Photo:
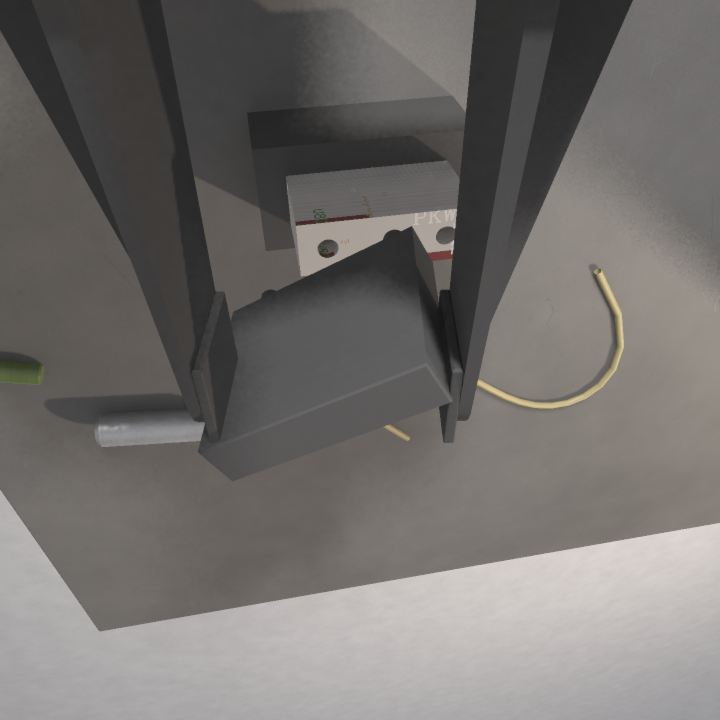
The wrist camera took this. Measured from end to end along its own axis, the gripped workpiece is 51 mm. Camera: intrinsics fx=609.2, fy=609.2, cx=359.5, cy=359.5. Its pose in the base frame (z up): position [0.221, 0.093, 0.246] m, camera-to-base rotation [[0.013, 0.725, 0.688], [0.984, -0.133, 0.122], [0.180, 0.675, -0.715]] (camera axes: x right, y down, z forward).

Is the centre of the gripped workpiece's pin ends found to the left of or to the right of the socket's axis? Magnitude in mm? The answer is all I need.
16 mm left
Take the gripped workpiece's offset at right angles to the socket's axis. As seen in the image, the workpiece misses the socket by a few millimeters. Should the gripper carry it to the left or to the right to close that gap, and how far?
To the right, 16 mm
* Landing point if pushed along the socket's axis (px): [317, 216]
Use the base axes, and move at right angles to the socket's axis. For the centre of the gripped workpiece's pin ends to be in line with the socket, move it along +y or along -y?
+y
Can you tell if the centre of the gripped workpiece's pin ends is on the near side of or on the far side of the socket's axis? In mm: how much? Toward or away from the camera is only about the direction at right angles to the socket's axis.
15 mm to the near side
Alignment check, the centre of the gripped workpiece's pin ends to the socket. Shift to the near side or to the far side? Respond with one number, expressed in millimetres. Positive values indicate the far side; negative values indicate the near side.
15
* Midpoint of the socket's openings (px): [387, 242]
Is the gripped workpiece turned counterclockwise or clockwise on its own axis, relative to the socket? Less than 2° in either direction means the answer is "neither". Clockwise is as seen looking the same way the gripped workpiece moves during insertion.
Counterclockwise
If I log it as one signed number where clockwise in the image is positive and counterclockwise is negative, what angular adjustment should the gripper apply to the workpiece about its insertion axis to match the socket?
29°
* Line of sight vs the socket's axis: 35°
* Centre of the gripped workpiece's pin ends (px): [330, 268]
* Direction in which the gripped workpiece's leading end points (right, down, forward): [0.00, -0.68, 0.73]
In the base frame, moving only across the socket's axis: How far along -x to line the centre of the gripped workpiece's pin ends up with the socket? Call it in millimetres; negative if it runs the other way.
-11
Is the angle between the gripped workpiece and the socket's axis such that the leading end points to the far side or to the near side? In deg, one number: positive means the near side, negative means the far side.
-3
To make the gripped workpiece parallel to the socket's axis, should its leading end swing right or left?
Left
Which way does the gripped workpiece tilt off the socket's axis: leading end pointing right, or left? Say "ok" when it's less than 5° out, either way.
Right
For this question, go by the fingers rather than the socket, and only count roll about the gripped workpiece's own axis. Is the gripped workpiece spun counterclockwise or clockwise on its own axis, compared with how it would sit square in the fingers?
Counterclockwise
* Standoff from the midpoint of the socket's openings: 25 mm
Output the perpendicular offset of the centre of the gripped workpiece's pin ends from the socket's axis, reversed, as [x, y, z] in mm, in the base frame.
[10.6, 19.7, 0.0]
